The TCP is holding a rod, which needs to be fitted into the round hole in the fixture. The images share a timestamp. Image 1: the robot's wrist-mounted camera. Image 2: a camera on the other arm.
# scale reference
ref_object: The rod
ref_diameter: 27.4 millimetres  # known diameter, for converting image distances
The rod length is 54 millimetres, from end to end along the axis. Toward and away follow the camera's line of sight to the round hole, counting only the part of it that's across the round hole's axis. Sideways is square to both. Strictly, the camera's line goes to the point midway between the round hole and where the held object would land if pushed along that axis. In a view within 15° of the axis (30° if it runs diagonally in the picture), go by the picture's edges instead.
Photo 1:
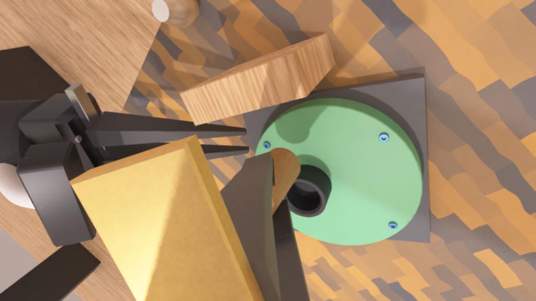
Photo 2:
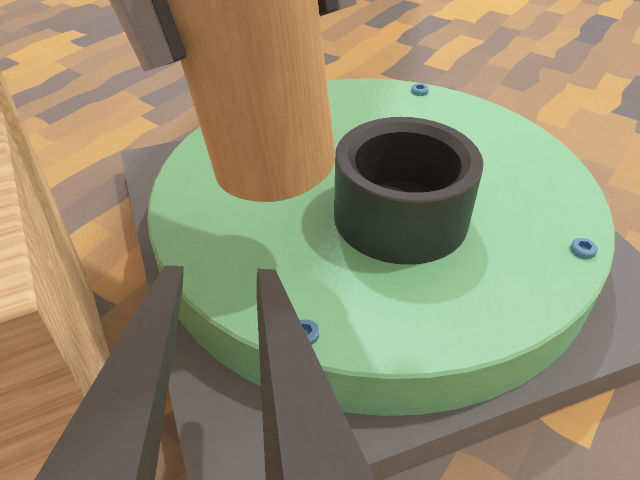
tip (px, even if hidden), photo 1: (282, 164)
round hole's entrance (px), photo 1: (302, 198)
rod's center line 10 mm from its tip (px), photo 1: (278, 170)
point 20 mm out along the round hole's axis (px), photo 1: (294, 215)
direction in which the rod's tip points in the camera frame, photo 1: [0.38, -0.37, 0.85]
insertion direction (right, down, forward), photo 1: [0.39, -0.47, 0.79]
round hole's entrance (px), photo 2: (408, 154)
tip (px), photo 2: (275, 167)
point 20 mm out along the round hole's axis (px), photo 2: (417, 83)
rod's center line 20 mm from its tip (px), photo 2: (259, 87)
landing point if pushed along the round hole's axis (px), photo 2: (277, 195)
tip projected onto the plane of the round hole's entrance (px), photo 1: (286, 158)

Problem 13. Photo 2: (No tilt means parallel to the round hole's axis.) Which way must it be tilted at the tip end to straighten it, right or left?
left

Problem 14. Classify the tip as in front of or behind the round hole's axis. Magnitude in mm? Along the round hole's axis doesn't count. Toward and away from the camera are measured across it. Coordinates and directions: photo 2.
19 mm in front

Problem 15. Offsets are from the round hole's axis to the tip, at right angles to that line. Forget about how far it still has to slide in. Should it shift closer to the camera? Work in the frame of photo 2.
No

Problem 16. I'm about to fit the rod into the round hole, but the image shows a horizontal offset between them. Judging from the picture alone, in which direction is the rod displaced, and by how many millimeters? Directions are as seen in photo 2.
Left, 32 mm.

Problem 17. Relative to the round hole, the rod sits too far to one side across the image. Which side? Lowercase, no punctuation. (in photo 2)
left
